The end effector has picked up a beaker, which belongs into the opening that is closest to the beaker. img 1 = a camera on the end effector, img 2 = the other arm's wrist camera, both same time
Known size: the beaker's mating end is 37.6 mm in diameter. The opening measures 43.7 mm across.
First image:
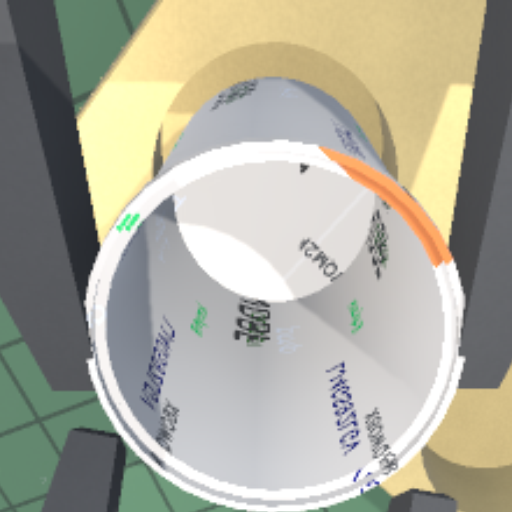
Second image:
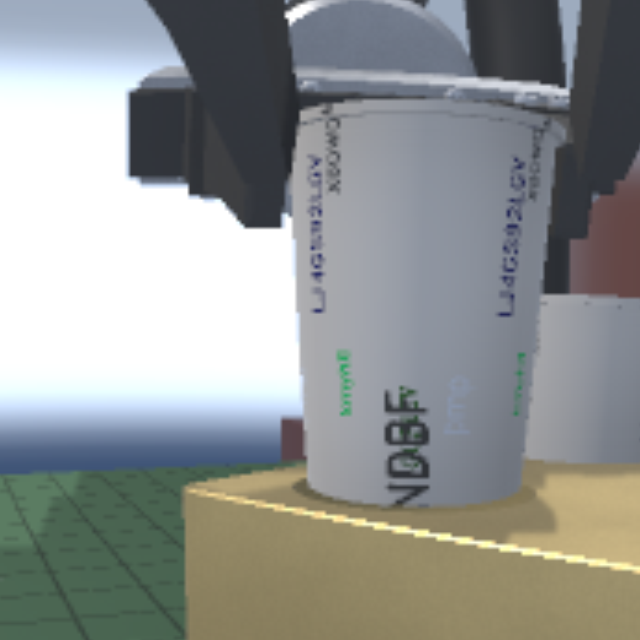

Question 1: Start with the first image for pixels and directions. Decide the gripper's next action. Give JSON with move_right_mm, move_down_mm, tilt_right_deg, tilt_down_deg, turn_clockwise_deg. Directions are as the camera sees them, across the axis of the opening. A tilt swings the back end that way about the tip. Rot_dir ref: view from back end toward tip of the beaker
{"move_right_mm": 0.3, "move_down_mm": -1.5, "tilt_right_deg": 1, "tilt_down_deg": -2, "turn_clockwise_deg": 0}
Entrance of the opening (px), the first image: (275, 188)
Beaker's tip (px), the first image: (274, 199)
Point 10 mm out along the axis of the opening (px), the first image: (277, 204)
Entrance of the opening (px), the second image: (414, 488)
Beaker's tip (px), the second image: (414, 482)
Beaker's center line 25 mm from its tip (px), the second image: (417, 341)
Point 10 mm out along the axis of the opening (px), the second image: (416, 432)
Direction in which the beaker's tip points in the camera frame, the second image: [-0.03, 0.99, 0.15]
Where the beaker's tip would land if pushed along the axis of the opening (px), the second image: (414, 489)
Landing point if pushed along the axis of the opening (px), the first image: (274, 197)
